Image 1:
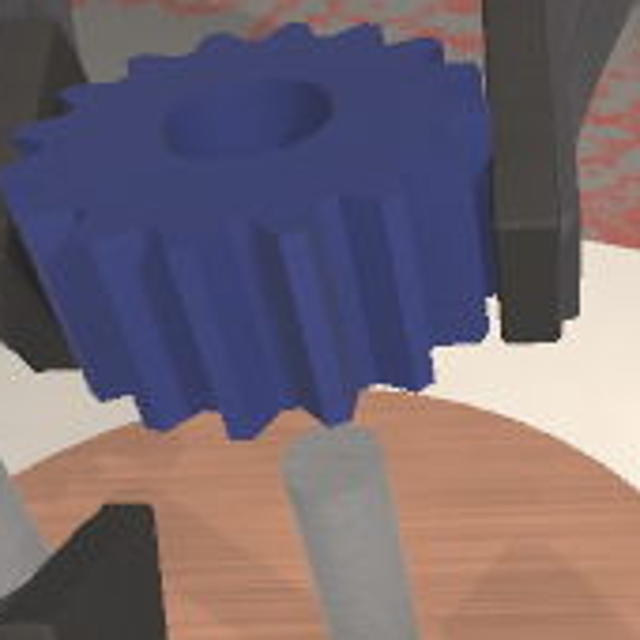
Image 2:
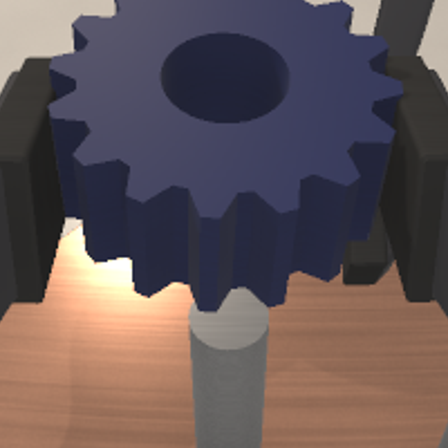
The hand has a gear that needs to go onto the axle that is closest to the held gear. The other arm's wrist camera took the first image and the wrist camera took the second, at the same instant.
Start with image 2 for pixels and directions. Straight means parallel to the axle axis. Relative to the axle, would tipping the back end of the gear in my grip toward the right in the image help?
No
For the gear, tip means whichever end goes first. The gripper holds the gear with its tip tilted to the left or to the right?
The tip is tilted to the left.
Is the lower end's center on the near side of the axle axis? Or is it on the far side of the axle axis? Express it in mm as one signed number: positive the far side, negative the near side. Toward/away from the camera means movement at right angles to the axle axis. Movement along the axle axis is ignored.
4.1
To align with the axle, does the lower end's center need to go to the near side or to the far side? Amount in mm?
4.1 mm to the near side
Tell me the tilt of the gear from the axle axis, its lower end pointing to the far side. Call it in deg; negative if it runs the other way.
3
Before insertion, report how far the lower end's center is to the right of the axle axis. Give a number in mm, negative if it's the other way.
-1.1
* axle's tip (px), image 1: (332, 459)
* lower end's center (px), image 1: (293, 294)
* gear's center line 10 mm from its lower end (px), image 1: (271, 211)
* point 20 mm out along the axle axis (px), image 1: (303, 335)
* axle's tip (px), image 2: (228, 316)
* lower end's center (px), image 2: (221, 177)
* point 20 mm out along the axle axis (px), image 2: (229, 239)
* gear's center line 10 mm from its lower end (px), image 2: (223, 129)
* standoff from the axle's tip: 28.9 mm
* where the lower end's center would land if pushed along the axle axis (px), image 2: (222, 296)
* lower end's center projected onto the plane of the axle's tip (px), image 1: (338, 482)
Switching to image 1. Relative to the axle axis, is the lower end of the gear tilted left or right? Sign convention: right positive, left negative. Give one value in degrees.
1
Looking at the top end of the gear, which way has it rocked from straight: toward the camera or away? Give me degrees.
Away from the camera, 3°
